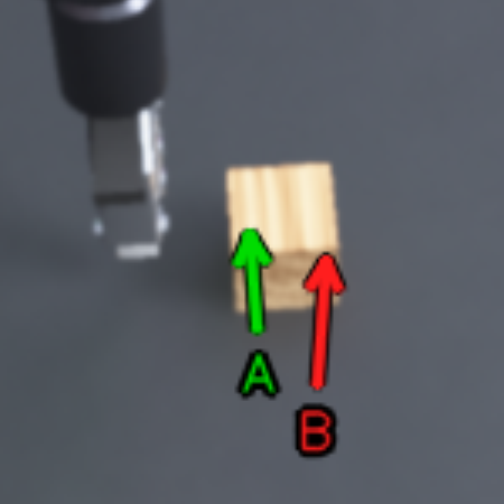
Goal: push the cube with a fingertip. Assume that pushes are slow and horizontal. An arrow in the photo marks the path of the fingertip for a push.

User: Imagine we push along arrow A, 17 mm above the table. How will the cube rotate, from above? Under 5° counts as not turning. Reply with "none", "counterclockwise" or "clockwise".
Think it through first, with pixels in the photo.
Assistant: The push goes from (257, 329) to (249, 234).
In the photo, it goes mostly up.
The center of mass is at (282, 238). Projected to the push's height, it's at (282, 232).
The push's line passes left of the center of mass.
Pushing up, left of the center of mass, turns it clockwise.
Answer: clockwise
